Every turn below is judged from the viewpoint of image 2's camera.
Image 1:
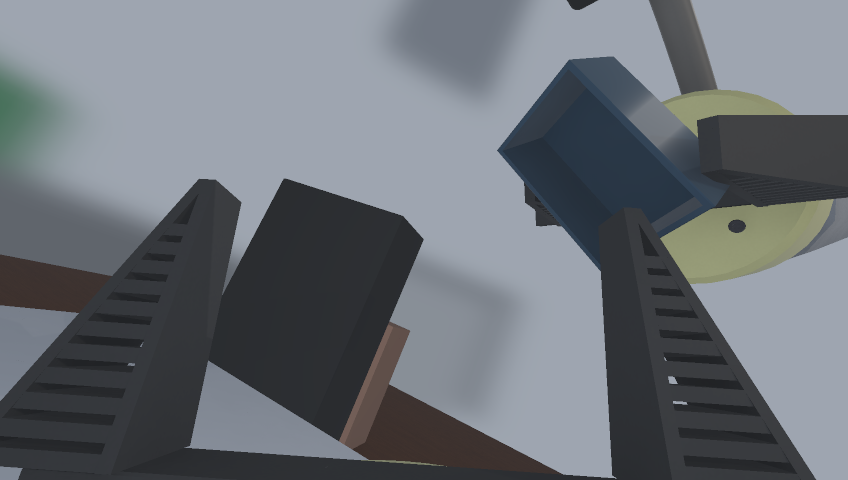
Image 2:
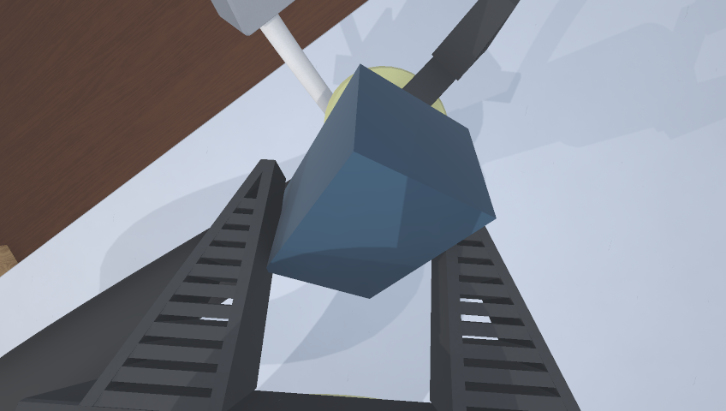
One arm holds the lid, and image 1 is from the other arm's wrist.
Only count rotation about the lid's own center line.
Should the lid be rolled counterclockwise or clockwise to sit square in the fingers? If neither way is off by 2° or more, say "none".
counterclockwise

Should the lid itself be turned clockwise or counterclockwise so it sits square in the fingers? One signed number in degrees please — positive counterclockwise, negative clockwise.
29
